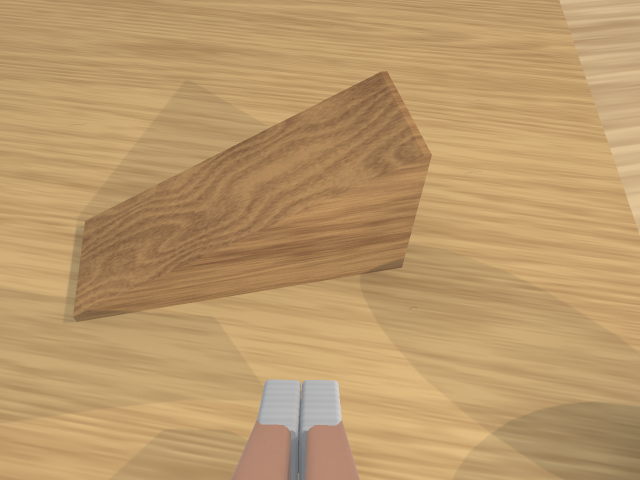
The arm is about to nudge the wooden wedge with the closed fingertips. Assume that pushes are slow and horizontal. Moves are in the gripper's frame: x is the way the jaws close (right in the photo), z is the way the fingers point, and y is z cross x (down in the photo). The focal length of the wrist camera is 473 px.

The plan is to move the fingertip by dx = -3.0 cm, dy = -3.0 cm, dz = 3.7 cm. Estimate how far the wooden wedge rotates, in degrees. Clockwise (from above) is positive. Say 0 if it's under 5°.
18

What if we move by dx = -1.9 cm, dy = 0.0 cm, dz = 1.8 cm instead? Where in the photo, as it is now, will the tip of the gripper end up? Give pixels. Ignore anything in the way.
[231, 371]

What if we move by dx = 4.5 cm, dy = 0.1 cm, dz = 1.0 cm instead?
[482, 391]
